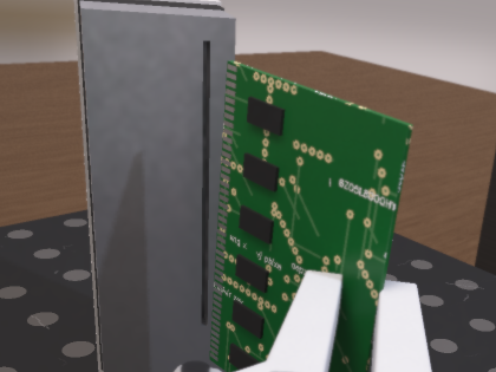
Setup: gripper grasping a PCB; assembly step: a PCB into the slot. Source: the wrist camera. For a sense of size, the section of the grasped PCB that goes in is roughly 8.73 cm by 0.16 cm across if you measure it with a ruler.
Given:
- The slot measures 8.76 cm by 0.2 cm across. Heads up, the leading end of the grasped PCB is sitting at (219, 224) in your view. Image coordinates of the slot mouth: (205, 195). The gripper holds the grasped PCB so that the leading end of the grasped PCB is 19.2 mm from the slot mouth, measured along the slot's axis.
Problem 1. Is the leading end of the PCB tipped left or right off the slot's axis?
left
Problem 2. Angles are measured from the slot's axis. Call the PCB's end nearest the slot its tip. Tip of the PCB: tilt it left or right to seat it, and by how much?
Right by 24°
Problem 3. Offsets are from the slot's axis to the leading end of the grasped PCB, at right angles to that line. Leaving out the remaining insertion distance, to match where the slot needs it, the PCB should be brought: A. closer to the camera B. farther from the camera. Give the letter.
A
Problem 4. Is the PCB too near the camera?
No
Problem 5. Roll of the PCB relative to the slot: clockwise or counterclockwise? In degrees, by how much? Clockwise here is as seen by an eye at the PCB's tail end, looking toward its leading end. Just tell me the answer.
clockwise, 1 deg
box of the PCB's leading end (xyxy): [209, 68, 231, 353]
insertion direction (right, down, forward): [-0.35, -0.42, 0.84]
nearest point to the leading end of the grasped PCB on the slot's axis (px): (217, 219)
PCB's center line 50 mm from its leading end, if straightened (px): (262, 311)
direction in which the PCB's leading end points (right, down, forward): [-0.74, -0.39, 0.55]
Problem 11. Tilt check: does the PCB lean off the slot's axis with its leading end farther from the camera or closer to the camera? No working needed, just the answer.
closer
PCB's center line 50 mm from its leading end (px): (354, 300)
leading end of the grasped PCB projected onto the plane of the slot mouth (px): (207, 199)
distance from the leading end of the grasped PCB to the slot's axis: 1.3 mm
